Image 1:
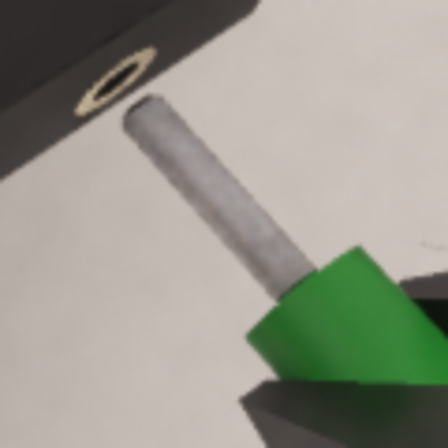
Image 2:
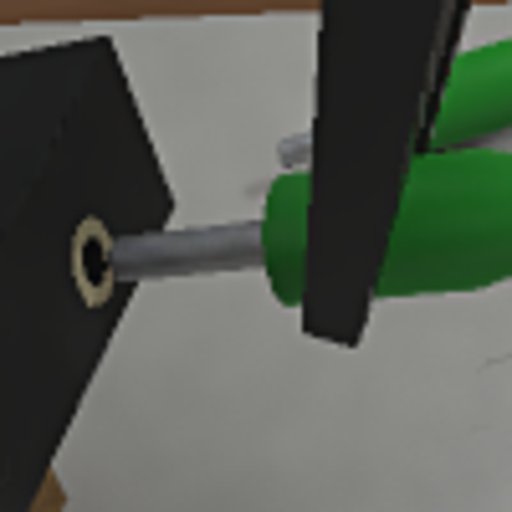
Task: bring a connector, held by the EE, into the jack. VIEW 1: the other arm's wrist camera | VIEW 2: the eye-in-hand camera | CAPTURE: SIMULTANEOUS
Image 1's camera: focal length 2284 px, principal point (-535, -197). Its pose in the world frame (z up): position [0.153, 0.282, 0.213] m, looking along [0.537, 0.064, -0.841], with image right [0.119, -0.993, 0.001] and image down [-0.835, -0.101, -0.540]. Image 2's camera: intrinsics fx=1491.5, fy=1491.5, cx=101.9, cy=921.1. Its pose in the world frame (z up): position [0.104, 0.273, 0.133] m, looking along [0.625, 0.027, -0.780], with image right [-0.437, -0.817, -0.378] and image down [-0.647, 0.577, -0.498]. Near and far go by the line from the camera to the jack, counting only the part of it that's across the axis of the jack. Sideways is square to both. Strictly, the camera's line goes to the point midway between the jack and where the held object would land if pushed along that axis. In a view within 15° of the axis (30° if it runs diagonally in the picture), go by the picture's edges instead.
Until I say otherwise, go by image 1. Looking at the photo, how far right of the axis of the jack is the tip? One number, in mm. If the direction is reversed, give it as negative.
-0.1

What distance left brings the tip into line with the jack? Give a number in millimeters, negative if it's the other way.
-0.1
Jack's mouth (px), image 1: (115, 80)
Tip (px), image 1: (136, 106)
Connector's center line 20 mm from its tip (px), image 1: (321, 314)
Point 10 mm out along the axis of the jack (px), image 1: (205, 180)
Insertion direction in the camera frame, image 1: [-0.55, -0.70, 0.45]
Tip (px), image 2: (115, 260)
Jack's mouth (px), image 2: (93, 261)
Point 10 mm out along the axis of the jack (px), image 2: (185, 251)
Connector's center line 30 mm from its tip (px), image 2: (415, 227)
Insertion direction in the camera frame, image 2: [-0.86, -0.12, 0.50]
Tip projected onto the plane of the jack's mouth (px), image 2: (93, 262)
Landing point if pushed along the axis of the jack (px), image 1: (114, 81)

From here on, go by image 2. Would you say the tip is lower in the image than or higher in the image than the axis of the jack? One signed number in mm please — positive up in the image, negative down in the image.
-0.1
